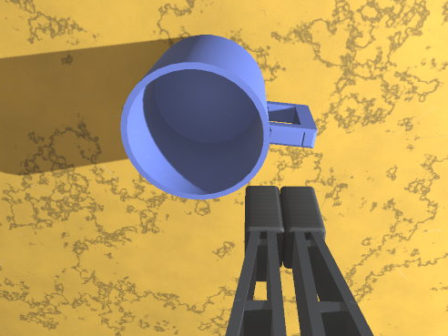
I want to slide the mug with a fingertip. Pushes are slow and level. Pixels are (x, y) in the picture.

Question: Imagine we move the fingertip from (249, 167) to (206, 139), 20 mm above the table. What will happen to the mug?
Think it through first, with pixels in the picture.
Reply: In the picture, it goes mostly left.
The center of mass is at (212, 109). Projected to the push's height, it's at (213, 104).
The push's line passes below the center of mass.
Pushing left, below the center of mass, turns it clockwise.
Answer: It slides, and turns clockwise by about 30° (seen from above).
